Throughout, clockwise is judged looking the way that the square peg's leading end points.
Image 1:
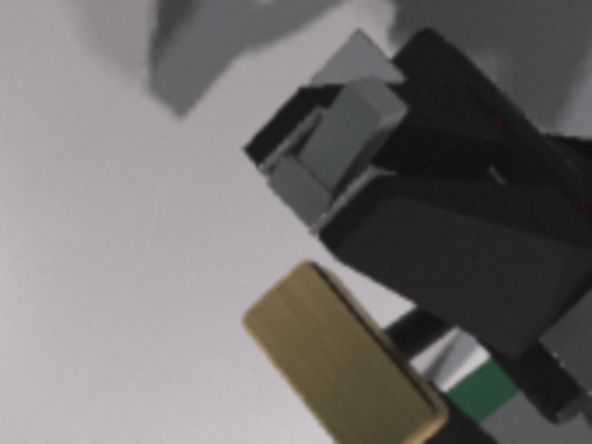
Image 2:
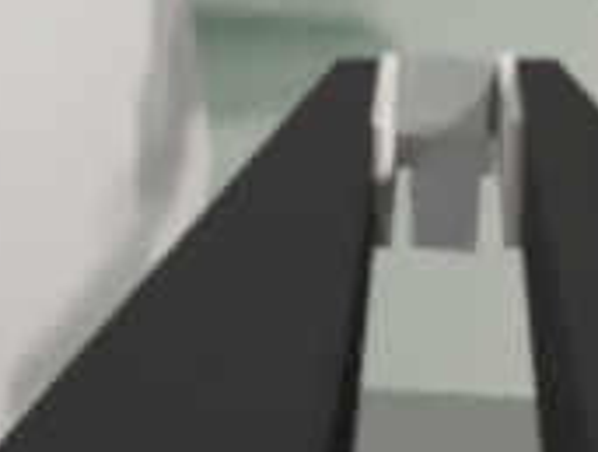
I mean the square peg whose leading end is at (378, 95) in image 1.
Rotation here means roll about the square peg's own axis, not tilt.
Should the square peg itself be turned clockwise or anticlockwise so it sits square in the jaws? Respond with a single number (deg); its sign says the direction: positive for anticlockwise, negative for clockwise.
+6
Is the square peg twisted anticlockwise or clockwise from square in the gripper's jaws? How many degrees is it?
Clockwise, 6°
